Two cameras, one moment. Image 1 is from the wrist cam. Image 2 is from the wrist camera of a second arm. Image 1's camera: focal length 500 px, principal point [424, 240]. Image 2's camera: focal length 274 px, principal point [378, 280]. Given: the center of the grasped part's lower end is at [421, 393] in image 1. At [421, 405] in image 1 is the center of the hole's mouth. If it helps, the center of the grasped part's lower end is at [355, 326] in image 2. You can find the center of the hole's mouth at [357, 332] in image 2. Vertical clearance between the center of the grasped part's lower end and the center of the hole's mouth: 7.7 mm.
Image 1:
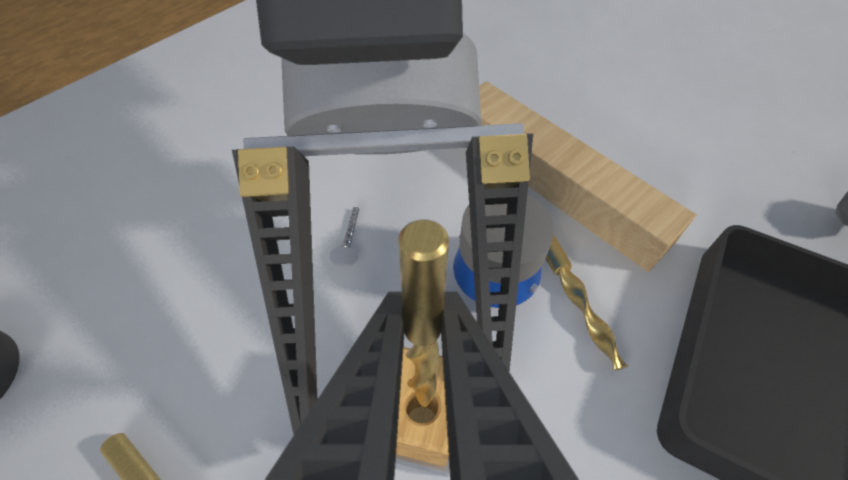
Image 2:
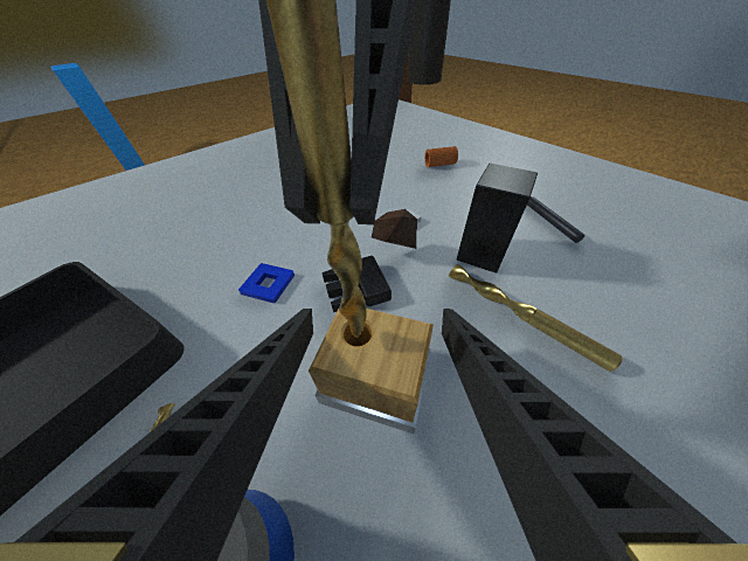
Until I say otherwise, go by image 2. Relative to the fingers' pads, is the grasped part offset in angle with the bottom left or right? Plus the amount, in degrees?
0°

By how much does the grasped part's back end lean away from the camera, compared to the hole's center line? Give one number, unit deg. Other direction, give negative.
-1

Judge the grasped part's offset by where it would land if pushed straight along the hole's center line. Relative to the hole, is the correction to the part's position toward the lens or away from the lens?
Away from the lens

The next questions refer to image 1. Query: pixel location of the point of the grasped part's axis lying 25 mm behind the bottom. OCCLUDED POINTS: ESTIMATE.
[422, 367]

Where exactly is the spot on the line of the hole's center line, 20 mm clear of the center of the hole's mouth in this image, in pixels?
[421, 388]

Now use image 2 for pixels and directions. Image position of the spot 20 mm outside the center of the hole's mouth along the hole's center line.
[353, 303]

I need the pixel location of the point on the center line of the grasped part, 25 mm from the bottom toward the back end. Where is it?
[348, 286]

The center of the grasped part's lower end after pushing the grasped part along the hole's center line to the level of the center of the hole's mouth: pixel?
[357, 336]

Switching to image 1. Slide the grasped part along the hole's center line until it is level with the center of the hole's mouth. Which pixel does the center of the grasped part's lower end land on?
[421, 399]

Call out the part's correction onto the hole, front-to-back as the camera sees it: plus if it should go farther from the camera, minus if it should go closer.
-2 mm
